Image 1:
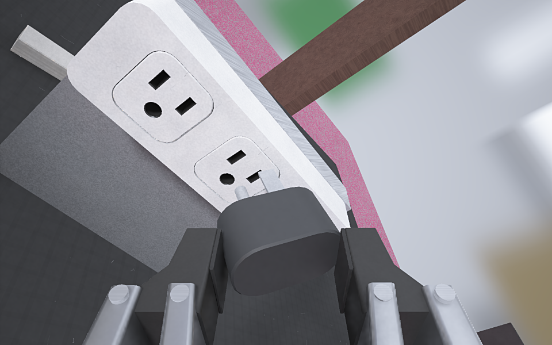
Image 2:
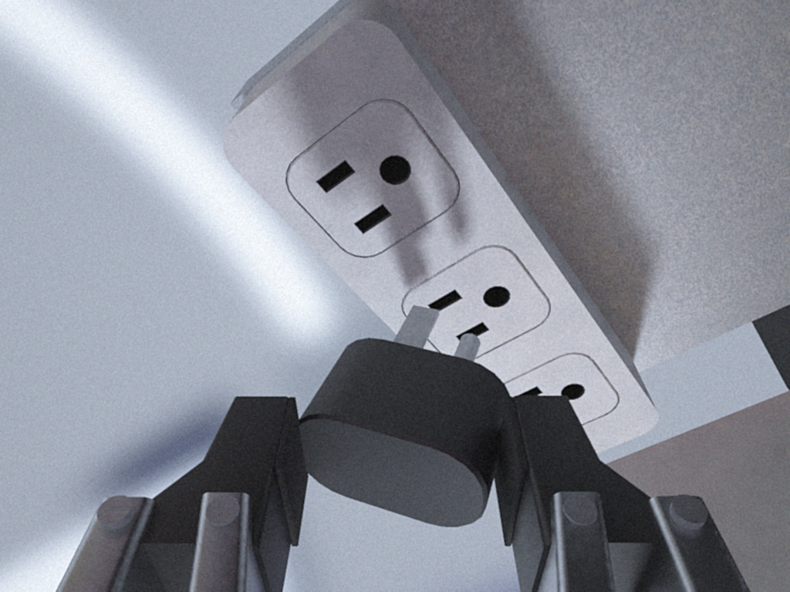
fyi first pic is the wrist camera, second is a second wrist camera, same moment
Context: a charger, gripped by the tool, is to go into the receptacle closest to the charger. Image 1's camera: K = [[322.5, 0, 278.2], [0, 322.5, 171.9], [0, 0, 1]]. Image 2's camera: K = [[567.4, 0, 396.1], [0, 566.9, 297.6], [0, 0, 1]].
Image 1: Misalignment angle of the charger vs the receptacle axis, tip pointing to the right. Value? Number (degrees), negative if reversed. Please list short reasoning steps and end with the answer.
Tip at (254, 186)
30 mm back along its center line: (278, 239)
If it were straight, that would be at (248, 243)
The difference has a component of 29.7 px to the right
At about 2.97 px/mm, that's 29.7 / 2.97 = 10.0 mm
Its tail end leans asin(10.0 / 30) = 19° that way, so its tip points to the left
Answer: -19
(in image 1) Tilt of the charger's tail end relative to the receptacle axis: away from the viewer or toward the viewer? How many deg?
Toward, 4 degrees
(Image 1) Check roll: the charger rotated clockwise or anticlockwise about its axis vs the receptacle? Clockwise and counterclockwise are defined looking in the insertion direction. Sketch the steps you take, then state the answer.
Across its tip, its midline runs from (234, 190) to (273, 182)
Matched to the receptacle, that would run from (239, 199) to (269, 173)
So it's rolled about 36° clockwise
Answer: Clockwise
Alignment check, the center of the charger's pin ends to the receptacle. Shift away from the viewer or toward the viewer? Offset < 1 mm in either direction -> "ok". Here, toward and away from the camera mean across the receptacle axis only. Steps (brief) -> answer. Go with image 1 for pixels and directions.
Image 1: tip at (254, 186), receptacle at (237, 172)
Image 2: tip at (446, 334), receptacle at (476, 308)
Let g be the gap along the axis, d the offset away from image 1's camera, and s the offset to the right in image 1
s ≈ 7.8 mm
In image 1 it looks 4.3 mm out along the axis: 0.61 g + 0.79 d - 0.04 s = 4.3
In image 2 it looks 5.0 mm out along the axis: 0.62 g - 0.72 d - 0.3 s = 5.0
Solving: g = 9.8 mm, d = -1.7 mm
Answer: Away
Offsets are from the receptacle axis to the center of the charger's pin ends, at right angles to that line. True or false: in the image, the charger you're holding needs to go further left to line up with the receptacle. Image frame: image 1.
True
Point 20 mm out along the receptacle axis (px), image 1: (231, 204)
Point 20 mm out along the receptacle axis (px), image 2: (486, 363)
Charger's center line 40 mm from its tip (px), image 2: (386, 469)
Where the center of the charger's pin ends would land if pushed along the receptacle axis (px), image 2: (444, 309)
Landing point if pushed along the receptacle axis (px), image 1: (255, 172)
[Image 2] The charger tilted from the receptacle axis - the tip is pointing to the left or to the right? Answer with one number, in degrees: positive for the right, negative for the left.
19
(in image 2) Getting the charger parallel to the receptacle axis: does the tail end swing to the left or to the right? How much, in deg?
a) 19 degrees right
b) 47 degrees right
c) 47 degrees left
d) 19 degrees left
a
